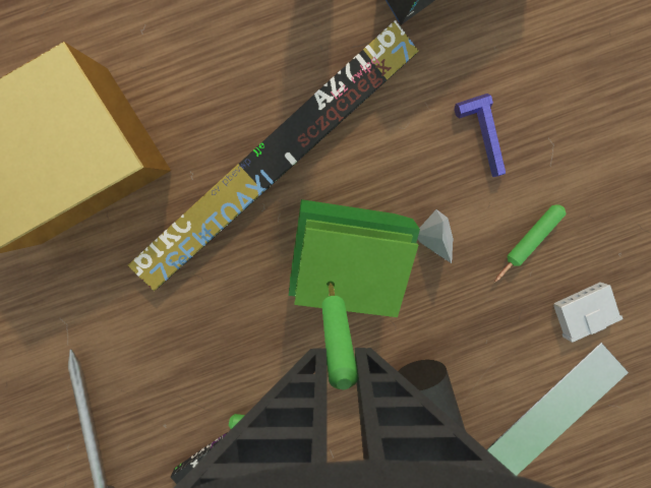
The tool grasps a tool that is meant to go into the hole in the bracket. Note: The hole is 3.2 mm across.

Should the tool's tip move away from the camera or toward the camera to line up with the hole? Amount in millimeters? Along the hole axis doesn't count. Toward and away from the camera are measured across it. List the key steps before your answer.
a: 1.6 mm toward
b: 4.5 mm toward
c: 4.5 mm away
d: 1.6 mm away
Tip at [330, 282], hole at [330, 284]
Gap along the axis ≈ 1.4 mm
Pushed straight in, it lands at [330, 281]
Its miss has a component of 3.7 px toward the camera
Scale that way ≈ 2.28 px/mm
Offset = 3.7 / 2.28 = 1.6 mm
So: d
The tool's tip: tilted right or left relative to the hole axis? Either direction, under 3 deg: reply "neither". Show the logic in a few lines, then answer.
Tip at [330, 282]
50 mm back along its center line: [344, 383]
If it were straight, that would be at [337, 379]
The difference has a component of 5.9 px right
At about 3.85 px/mm, that's 5.9 / 3.85 = 1.5 mm
Its tail end leans asin(1.5 / 50) = 2° that way, so its tip points left
So: neither
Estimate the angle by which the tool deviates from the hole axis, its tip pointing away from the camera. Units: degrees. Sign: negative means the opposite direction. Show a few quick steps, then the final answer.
If it were straight, the tool would be seen about 30° from end-on
It's seen about 32° from end-on
Its tail end leans 32 - 30 = 2° away from the camera, so its tip points toward the camera
So: -2
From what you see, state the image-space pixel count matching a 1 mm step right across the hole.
2.6
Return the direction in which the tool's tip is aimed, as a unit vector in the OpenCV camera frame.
[-0.07, -0.44, 0.89]
